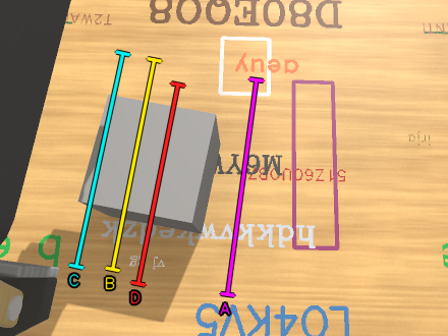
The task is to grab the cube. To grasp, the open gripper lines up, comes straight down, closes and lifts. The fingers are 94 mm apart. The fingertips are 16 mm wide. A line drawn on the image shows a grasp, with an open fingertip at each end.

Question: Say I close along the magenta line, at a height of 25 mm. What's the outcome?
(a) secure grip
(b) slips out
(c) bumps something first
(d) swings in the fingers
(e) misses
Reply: e
